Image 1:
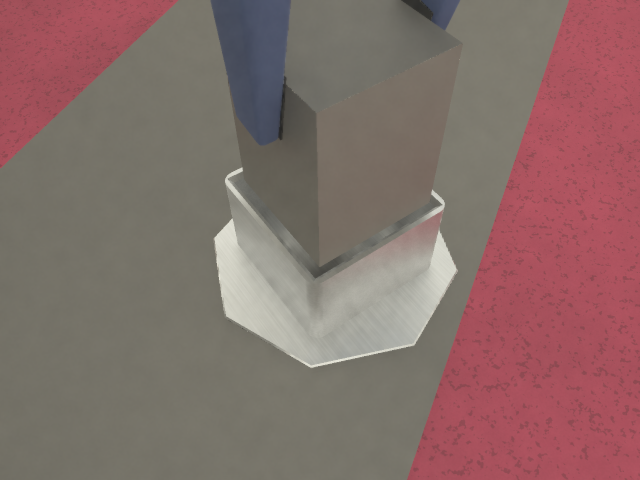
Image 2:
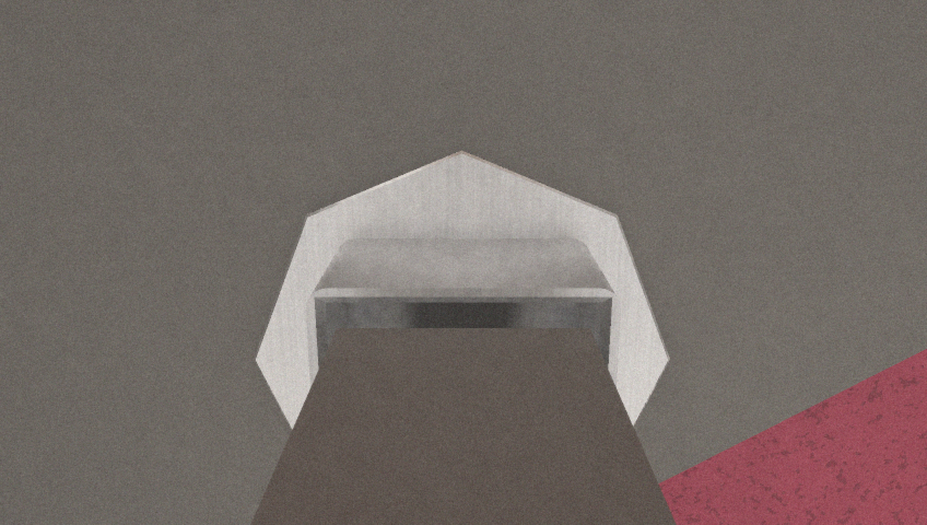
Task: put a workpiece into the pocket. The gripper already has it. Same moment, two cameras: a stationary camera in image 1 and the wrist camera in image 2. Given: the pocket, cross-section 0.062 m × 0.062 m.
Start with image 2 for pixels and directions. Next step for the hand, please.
It's lined up and straight, so guide it straight in.
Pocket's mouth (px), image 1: (333, 191)
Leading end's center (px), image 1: (335, 191)
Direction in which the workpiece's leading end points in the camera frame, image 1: [0.00, 0.60, 0.80]
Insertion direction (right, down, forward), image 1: [0.00, 0.60, 0.80]
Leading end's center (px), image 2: (463, 441)
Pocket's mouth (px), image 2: (463, 430)
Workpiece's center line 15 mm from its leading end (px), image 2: (463, 476)
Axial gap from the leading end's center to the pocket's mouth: 1.7 mm
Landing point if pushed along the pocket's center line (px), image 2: (463, 437)
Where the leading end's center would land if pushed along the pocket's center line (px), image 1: (335, 193)
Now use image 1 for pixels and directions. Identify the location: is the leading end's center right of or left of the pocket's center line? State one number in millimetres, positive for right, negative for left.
+1.0
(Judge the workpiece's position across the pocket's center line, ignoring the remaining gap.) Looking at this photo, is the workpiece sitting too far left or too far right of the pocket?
It's sitting too far right.
